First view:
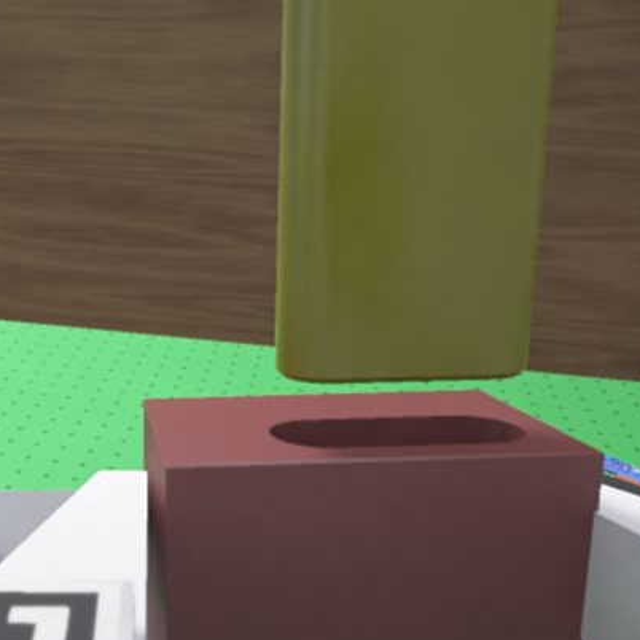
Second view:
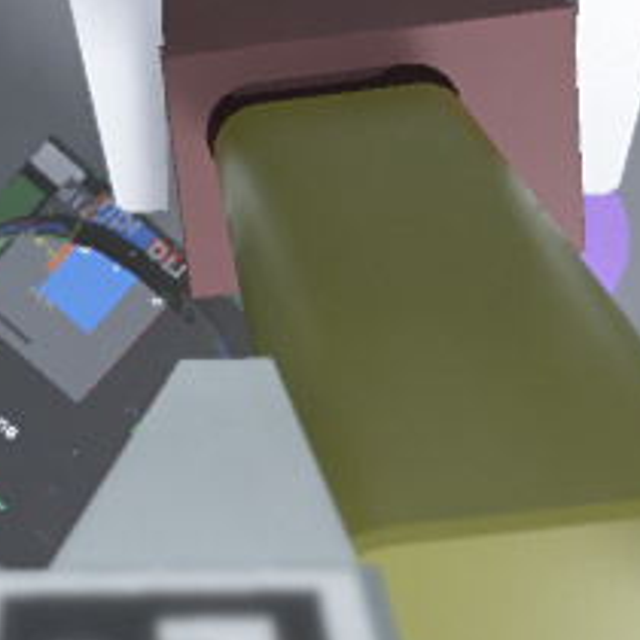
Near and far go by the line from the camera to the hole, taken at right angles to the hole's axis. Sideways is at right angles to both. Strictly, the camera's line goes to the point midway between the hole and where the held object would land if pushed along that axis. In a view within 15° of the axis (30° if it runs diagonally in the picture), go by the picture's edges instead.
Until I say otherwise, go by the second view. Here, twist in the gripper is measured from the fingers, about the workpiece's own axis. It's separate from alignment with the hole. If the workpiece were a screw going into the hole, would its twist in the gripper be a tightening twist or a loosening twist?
It would be a loosening twist of 6 degrees.
